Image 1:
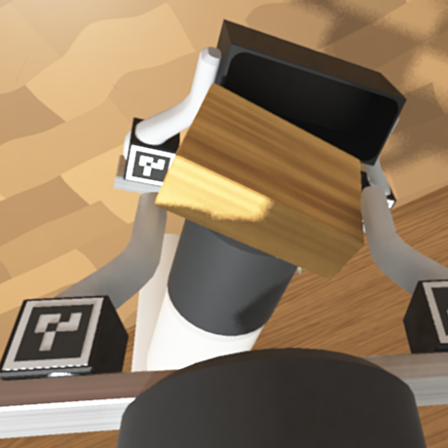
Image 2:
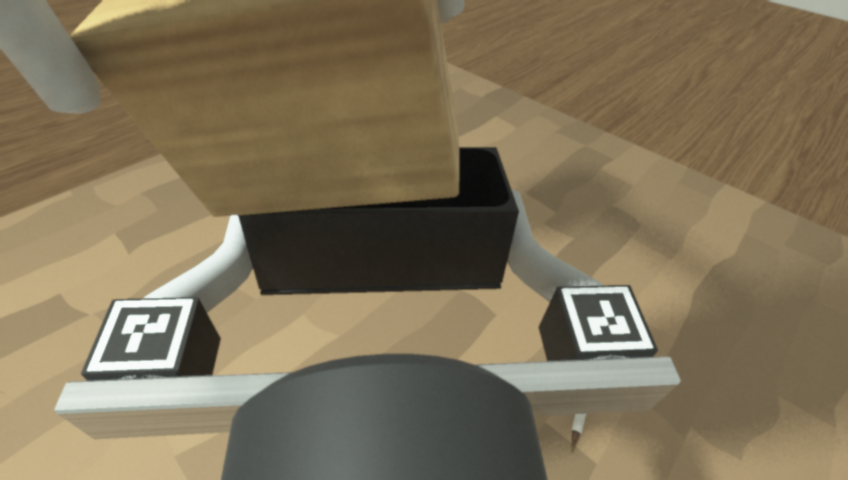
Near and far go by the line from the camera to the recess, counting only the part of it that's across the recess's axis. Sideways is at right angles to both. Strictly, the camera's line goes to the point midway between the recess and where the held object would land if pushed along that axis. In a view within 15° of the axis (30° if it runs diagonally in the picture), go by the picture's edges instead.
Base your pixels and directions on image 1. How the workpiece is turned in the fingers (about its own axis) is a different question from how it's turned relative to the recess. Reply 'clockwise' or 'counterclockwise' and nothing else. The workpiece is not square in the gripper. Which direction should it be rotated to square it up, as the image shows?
counterclockwise
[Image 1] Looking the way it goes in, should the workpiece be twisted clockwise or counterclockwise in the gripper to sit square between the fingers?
It should be twisted counterclockwise in the gripper.
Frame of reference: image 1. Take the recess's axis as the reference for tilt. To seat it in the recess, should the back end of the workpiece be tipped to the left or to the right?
right
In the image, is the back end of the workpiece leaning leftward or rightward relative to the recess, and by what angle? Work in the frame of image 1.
Leftward, 16°
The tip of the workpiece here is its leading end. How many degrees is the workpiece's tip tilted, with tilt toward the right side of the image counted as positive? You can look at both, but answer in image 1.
16°
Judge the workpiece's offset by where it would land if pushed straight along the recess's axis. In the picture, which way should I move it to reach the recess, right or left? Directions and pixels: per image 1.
right
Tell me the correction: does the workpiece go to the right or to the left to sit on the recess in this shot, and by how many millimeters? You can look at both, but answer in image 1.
To the right, 14.7 millimeters
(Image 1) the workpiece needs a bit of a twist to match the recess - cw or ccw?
ccw
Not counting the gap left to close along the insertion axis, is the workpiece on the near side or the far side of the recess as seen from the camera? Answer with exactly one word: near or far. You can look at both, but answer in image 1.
far
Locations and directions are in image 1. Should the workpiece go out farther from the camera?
No
